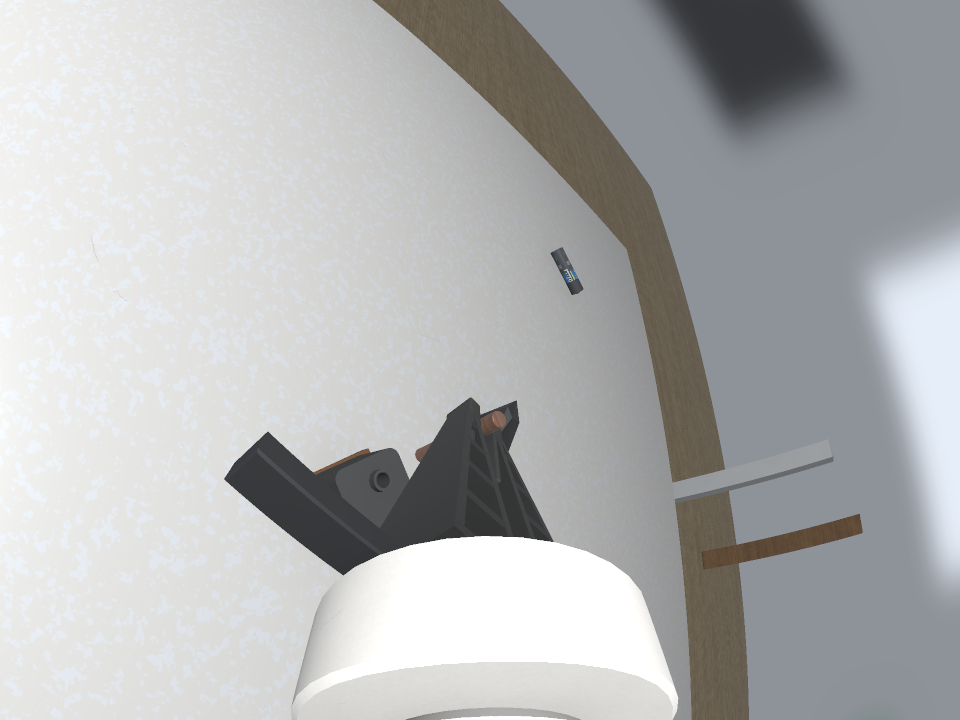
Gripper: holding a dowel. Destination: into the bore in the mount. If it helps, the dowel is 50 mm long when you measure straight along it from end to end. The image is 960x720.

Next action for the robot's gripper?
Swing the dowel's tail end 7° toward the bottom of the picture, pivoting on its tip. Shift the dowel 7 mm toward the bottom of the picture and 10 mm nearer to the camera. Then push it straight in.

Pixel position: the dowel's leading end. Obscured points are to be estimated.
(421, 455)

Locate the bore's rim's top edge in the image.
(382, 472)

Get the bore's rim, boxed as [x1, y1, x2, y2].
[377, 472, 390, 487]

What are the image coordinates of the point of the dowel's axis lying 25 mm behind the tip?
(456, 439)

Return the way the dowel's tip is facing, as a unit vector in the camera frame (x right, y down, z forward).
[-0.61, 0.39, 0.69]

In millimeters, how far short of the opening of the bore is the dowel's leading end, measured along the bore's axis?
16 mm

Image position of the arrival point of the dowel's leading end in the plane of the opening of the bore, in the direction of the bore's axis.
(400, 460)

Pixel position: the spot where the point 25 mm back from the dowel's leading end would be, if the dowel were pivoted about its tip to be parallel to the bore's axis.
(458, 447)

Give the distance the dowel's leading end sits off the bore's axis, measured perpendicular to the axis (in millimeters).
13 mm
